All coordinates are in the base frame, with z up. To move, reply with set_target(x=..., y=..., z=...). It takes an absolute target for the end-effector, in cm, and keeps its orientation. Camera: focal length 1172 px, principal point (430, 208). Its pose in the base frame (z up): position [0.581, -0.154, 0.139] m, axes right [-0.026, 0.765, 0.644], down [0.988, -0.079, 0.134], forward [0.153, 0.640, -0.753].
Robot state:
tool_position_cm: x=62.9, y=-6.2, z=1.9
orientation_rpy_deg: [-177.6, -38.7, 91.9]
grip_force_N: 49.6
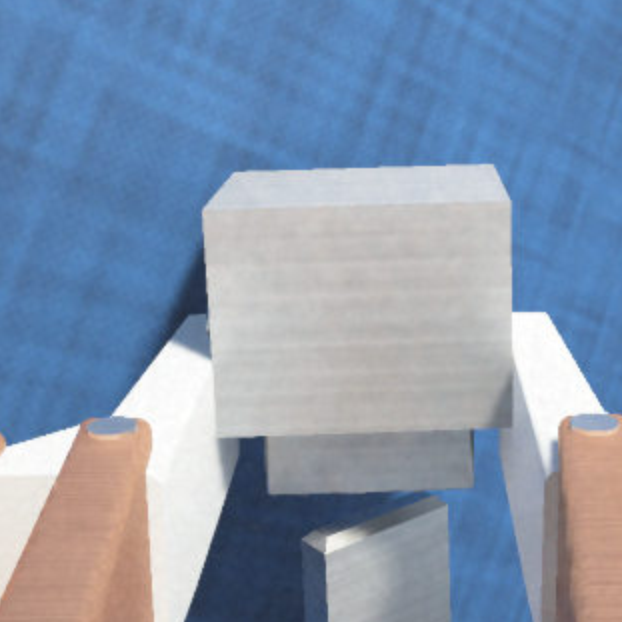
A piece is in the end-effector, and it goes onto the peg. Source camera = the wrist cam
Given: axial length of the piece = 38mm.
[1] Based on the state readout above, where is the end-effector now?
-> x=62.9, y=-6.2, z=1.9
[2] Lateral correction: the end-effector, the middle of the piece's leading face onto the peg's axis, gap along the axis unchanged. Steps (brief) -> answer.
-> Now at x=62.9, y=-6.2, z=1.9
Move by x=0.0, y=0.2, z=-0.2
x: 62.9 + 0.0 = 62.9
y: -6.2 + 0.2 = -6.0
z: 1.9 - 0.2 = 1.7
Answer: set_target(x=62.9, y=-6.0, z=1.7)
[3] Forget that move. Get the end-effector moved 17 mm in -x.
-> set_target(x=61.2, y=-6.2, z=1.9)
